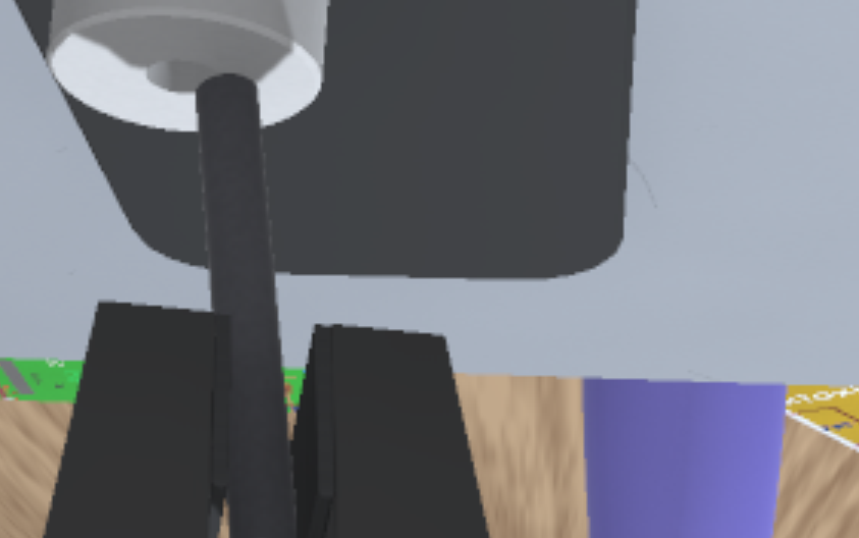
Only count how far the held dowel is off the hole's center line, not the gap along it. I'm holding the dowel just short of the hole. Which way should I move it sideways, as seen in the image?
Left.
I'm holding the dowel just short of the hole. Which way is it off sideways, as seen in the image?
Right.
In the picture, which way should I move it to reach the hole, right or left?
left
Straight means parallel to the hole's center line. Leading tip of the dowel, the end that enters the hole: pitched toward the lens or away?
Away
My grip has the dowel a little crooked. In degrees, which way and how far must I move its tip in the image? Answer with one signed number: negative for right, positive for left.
-9°
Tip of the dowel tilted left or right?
Left
